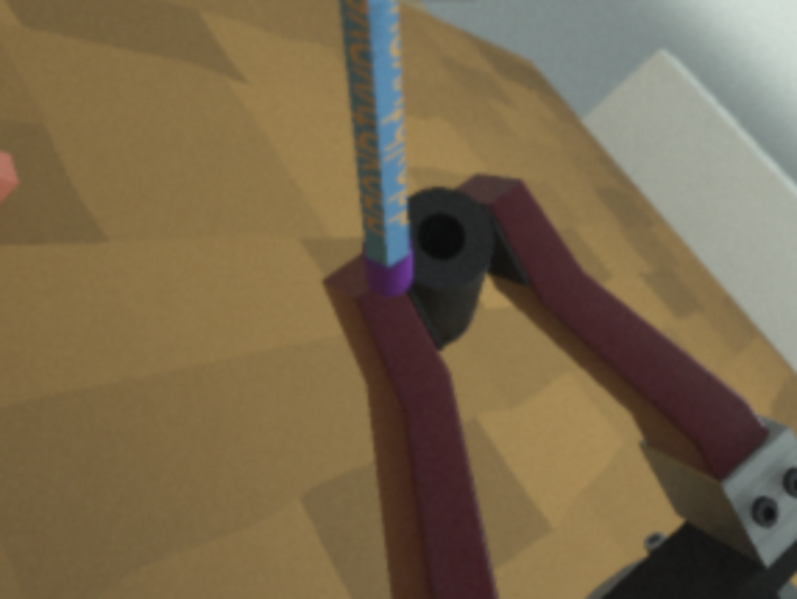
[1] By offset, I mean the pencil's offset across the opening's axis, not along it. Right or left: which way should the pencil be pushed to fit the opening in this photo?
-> It should be pushed to the right.
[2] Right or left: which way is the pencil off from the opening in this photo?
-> It's off to the left.
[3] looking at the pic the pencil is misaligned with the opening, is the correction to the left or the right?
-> to the right
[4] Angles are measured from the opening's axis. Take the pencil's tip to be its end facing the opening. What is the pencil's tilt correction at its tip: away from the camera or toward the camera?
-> The tip needs 6.2° away from the camera.
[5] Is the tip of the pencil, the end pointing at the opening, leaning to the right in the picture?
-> Yes
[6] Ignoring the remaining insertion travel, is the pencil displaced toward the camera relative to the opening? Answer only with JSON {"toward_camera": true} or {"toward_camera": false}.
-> {"toward_camera": true}
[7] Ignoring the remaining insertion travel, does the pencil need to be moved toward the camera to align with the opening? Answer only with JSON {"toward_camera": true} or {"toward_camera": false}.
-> {"toward_camera": false}
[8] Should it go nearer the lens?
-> No
